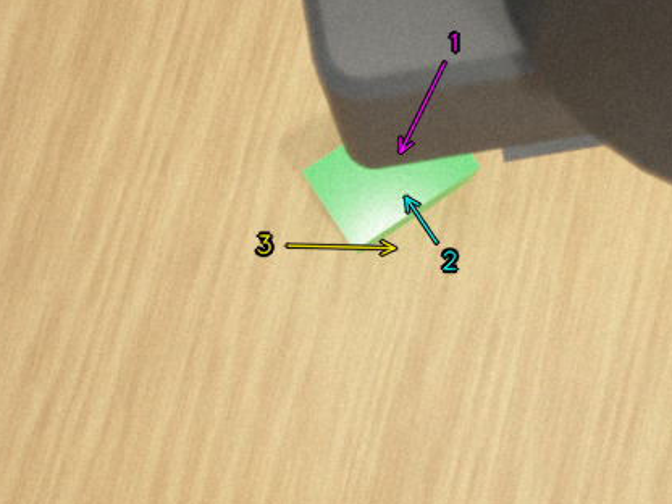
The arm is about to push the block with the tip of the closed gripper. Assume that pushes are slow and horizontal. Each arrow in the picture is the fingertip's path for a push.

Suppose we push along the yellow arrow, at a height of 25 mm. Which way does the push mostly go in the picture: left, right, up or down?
right

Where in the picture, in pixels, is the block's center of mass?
[391, 176]

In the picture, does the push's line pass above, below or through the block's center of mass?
Below it

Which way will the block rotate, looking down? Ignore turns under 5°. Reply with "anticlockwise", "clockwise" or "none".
anticlockwise
